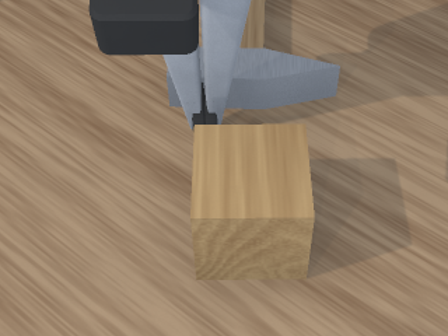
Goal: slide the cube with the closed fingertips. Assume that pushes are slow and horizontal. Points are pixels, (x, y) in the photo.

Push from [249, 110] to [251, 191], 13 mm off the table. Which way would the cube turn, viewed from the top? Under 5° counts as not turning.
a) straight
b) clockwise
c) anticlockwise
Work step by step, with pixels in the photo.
In the photo, it goes mostly down.
The center of mass is at [250, 202]. Projected to the push's height, it's at [250, 218].
The push's line passes through the center of mass.
Pushing down, through the center of mass, slides it with almost no turn.
Answer: a
